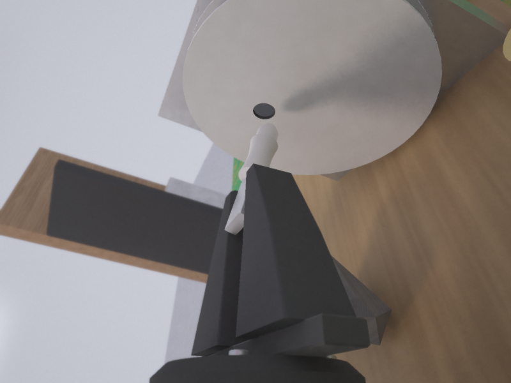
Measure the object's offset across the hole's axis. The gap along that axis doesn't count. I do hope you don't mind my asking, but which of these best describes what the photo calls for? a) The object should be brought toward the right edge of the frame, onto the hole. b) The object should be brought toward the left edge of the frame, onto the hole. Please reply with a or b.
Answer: b

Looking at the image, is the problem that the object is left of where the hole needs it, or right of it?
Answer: It's right of it.

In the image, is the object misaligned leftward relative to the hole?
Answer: No

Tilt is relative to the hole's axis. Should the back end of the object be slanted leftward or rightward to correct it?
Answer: It should be slanted rightward.

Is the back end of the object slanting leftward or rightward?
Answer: It slants leftward.

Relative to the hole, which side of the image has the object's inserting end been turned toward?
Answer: Right

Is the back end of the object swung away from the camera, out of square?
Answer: No
